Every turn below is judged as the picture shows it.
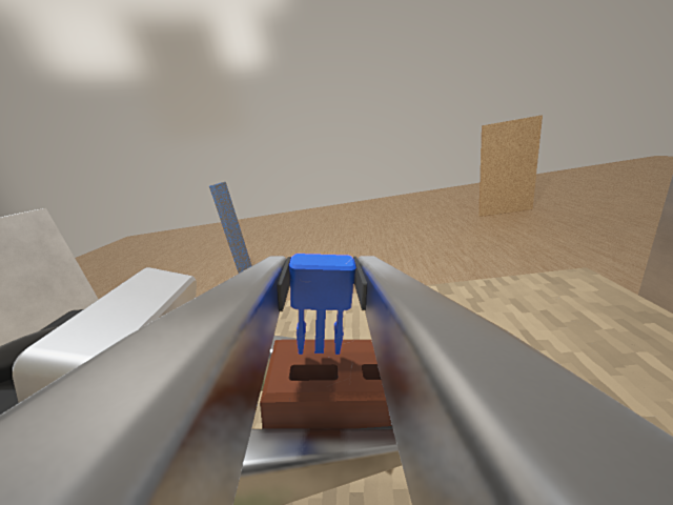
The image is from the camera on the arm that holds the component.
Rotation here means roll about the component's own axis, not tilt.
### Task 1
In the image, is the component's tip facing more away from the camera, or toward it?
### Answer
Away
